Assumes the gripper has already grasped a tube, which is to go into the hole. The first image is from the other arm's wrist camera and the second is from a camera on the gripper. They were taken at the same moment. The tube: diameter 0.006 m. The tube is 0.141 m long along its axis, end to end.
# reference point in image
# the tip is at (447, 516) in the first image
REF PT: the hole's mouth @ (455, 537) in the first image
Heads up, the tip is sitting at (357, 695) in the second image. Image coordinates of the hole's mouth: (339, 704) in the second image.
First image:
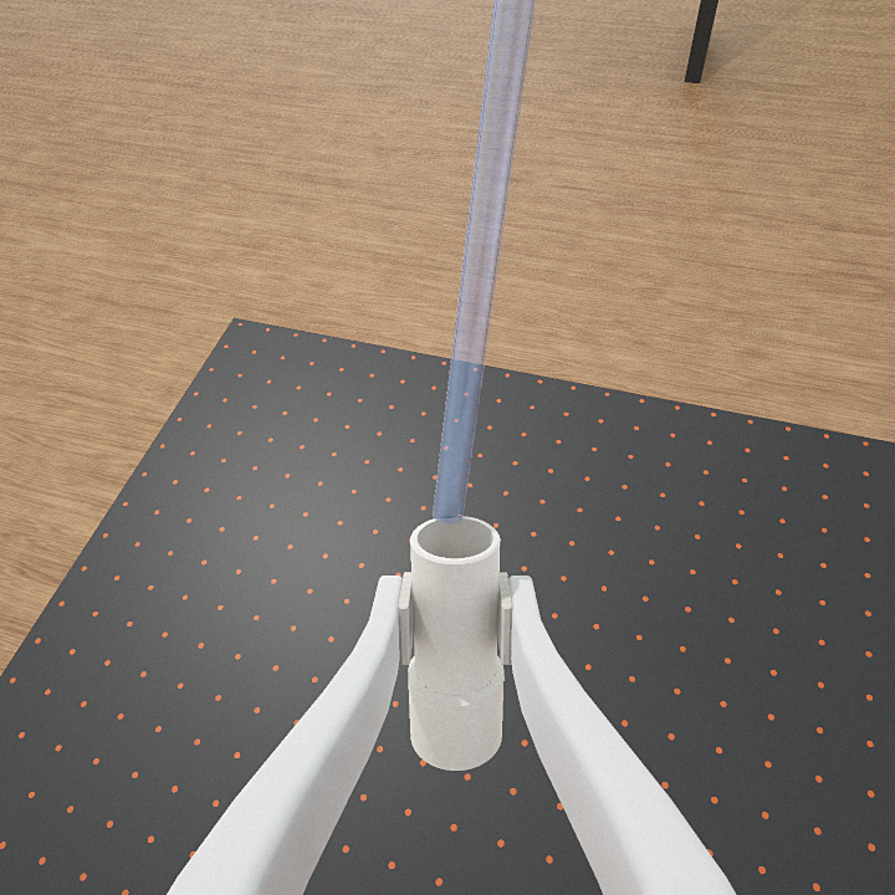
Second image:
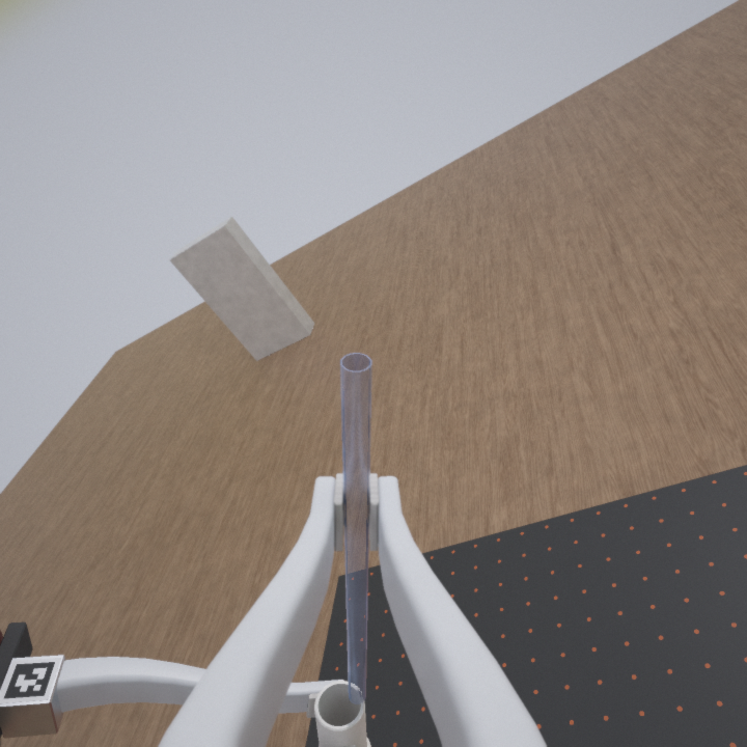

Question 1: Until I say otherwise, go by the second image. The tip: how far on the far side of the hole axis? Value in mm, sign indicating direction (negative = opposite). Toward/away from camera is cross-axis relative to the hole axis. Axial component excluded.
1.7
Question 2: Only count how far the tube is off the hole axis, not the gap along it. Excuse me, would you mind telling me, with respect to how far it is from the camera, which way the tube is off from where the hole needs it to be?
Too far from the camera
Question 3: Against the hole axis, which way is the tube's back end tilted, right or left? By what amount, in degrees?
Right, 1.4°
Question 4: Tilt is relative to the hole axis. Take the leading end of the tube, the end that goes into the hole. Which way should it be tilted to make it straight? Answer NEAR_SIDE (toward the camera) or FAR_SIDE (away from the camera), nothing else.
NEAR_SIDE
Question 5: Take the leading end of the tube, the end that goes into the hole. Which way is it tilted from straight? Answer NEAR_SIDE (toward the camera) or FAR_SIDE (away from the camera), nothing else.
FAR_SIDE
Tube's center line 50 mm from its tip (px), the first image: (481, 255)
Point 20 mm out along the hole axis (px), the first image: (454, 440)
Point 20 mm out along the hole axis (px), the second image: (336, 669)
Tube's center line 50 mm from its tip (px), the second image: (357, 617)
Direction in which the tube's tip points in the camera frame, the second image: [-0.03, 0.78, 0.63]
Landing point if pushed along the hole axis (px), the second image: (357, 696)
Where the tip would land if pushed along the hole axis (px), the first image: (447, 520)
